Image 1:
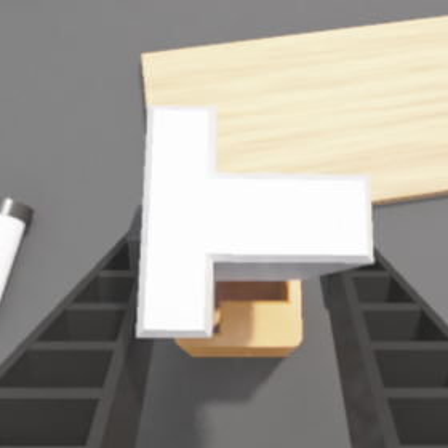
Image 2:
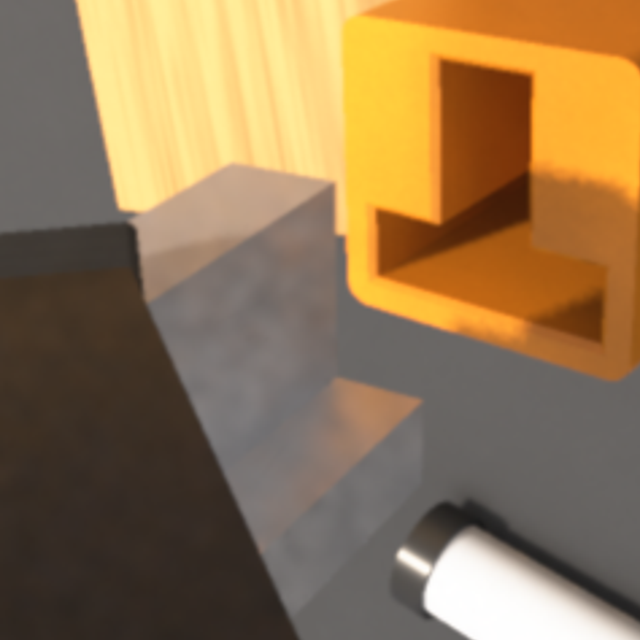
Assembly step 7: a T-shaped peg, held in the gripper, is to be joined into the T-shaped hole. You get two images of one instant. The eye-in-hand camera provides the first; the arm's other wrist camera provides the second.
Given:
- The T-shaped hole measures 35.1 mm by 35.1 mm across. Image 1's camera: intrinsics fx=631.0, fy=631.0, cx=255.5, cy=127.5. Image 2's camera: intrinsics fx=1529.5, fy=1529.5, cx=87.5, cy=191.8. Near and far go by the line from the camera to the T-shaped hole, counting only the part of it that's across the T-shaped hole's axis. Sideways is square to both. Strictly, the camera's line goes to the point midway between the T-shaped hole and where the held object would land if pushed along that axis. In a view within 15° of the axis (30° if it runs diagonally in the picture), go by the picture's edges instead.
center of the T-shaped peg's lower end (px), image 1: (237, 257)
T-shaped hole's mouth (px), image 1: (238, 281)
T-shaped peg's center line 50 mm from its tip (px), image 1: (245, 243)
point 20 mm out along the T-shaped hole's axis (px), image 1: (238, 270)
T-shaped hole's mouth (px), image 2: (480, 193)
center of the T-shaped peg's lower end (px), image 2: (290, 308)
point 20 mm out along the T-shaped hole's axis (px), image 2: (393, 247)
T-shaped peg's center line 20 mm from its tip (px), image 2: (195, 378)
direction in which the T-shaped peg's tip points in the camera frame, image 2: [0.60, -0.32, 0.73]
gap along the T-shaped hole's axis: 40 mm
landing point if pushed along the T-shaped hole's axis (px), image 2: (479, 192)
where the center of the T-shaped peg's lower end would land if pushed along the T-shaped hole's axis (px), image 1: (238, 281)
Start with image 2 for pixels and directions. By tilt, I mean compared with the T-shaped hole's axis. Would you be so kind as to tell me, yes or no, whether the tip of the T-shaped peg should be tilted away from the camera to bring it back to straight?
No
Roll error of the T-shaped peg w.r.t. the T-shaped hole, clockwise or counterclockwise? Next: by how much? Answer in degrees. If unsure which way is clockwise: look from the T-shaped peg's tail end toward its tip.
0 degrees
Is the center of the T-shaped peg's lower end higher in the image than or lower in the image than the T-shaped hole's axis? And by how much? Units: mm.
0 mm
